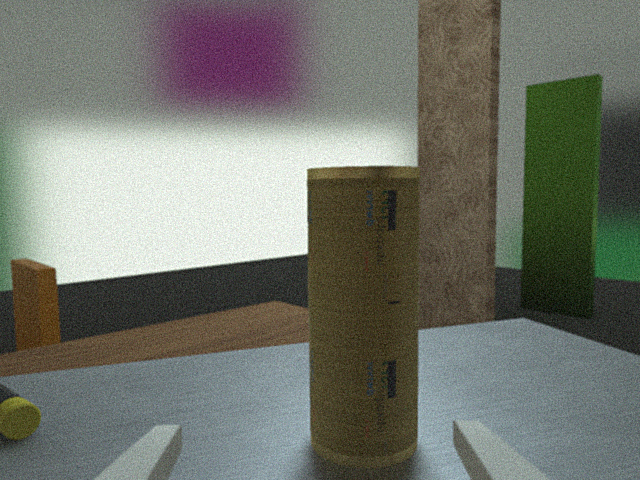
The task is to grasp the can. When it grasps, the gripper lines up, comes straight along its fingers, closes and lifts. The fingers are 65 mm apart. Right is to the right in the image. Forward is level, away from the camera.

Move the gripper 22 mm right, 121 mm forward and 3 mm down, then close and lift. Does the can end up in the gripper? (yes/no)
yes

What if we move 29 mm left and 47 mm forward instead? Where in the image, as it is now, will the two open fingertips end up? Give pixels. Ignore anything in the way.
[131, 370] and [327, 367]

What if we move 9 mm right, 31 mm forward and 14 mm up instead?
[239, 339] and [458, 336]
